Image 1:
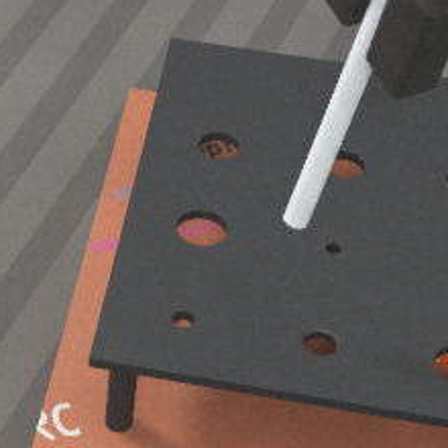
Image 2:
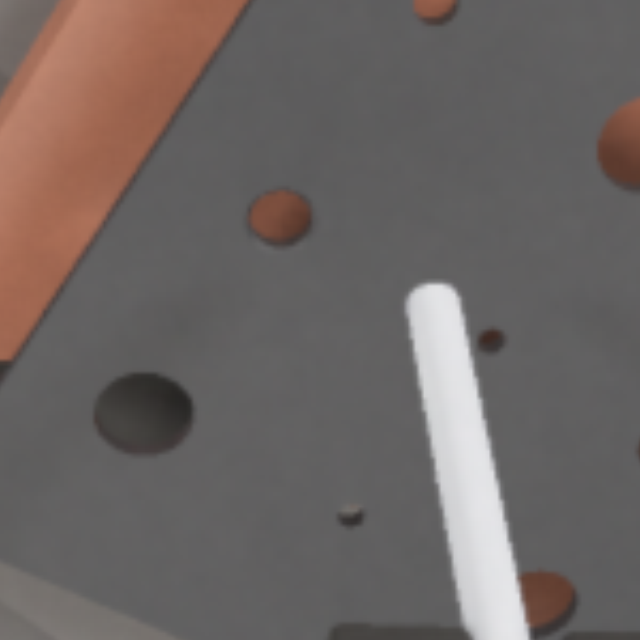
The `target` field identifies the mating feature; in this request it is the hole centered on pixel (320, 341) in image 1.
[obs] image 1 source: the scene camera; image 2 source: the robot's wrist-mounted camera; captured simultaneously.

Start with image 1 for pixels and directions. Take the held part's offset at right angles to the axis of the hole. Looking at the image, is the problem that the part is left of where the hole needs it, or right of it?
It's left of it.
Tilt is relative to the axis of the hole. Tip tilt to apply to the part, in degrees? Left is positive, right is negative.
-10°
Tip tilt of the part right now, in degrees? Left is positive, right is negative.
+10°
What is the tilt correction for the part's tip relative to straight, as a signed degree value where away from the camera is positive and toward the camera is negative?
+7°
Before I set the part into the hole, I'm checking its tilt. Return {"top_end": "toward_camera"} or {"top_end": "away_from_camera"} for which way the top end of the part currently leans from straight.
{"top_end": "away_from_camera"}
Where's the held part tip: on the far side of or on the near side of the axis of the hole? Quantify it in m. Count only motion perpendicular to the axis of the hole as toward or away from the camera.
far side, 0.0075 m
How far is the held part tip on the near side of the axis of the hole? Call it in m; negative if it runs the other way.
-0.0075
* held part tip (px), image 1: (294, 222)
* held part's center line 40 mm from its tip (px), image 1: (376, 23)
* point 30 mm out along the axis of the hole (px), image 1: (346, 212)
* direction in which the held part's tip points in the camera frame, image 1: [-0.22, 0.74, 0.63]
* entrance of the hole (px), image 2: (281, 222)
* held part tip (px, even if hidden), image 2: (431, 299)
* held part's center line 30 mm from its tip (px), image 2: (486, 581)
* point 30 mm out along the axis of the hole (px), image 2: (310, 398)
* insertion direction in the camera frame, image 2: [-0.16, -0.59, 0.79]
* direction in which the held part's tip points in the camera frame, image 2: [-0.14, -0.75, 0.65]
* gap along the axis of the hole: 0.0192 m
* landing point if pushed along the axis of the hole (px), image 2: (401, 196)
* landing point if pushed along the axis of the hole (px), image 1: (280, 303)
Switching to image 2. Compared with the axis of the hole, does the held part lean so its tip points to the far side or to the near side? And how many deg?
near side, 12 degrees
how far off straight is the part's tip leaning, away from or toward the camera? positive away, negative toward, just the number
-12°
